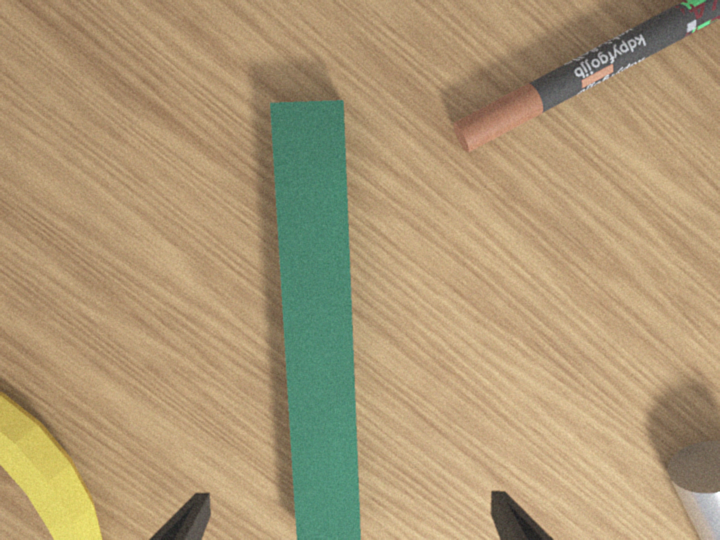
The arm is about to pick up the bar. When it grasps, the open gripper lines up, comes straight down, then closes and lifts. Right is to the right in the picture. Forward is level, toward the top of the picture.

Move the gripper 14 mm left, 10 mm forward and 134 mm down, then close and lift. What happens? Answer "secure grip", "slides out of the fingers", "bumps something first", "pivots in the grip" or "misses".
misses

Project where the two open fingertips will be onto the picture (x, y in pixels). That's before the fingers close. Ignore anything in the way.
[253, 323] and [392, 323]

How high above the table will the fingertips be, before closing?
22 mm
